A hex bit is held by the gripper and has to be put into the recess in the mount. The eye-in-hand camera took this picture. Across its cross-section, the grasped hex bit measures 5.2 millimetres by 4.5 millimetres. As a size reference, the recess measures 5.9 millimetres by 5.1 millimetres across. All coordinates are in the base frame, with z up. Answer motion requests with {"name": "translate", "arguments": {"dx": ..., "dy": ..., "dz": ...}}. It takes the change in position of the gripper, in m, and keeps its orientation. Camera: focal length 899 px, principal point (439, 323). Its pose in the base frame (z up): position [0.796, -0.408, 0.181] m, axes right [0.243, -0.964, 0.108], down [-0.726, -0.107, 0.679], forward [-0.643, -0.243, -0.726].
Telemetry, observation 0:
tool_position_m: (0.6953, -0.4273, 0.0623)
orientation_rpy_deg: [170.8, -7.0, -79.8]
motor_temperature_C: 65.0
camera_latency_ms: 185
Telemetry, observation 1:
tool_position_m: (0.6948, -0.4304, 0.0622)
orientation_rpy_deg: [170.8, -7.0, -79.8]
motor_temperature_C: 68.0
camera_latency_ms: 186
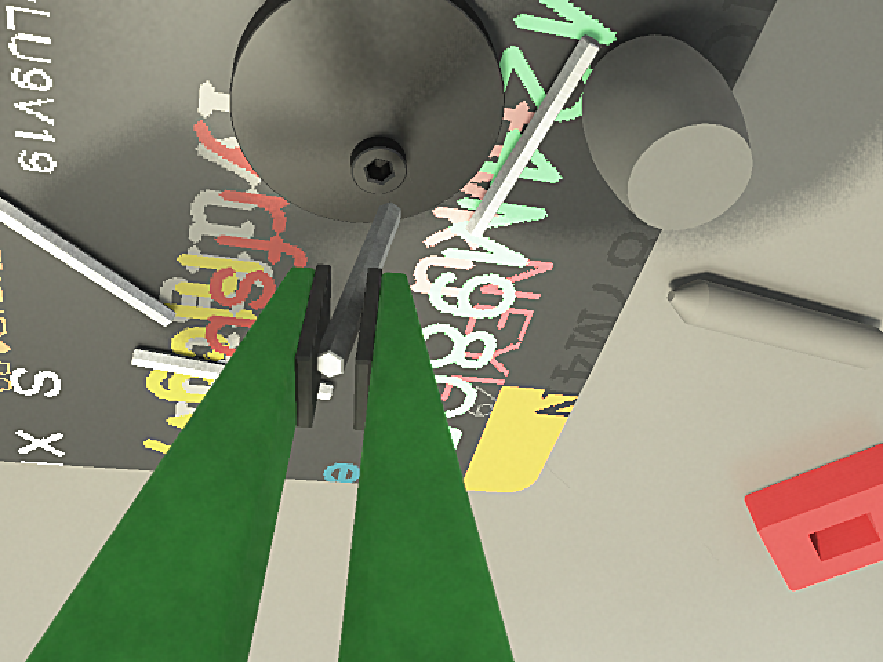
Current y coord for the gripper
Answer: -0.4304 m

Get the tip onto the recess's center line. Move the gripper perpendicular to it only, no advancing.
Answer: {"name": "translate", "arguments": {"dx": -0.0006, "dy": 0.0012, "dz": 0.0000}}

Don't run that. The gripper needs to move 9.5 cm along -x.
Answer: {"name": "translate", "arguments": {"dx": -0.0950, "dy": 0.0000, "dz": 0.0000}}
